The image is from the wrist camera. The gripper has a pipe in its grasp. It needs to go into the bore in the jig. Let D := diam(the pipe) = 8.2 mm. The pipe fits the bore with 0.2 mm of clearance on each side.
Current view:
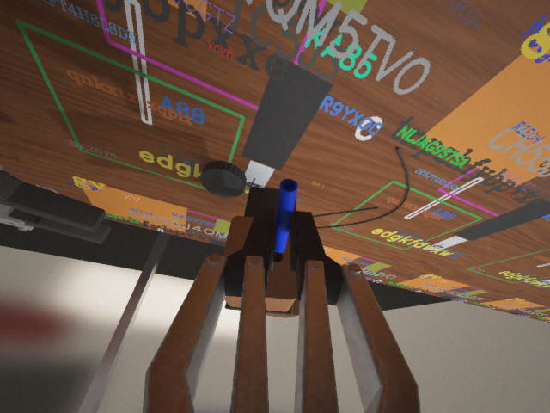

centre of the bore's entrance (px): [277, 256]
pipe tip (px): [279, 247]
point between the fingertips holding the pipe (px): [283, 219]
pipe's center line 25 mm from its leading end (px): [282, 231]
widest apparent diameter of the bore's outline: 11 px
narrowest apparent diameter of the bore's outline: 11 px
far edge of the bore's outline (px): [278, 250]
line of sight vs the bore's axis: 22°
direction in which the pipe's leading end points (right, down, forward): [-0.06, 0.55, 0.83]
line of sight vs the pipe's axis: 24°
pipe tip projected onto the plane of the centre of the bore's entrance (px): [279, 253]
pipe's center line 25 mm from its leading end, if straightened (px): [282, 231]
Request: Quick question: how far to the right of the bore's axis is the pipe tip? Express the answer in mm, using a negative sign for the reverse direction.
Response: +1.0
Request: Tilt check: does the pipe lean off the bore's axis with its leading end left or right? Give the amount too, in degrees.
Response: 0°
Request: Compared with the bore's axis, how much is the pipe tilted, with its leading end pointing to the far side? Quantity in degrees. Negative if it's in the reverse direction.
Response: 0
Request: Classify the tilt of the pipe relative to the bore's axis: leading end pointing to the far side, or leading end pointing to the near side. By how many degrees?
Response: 0°
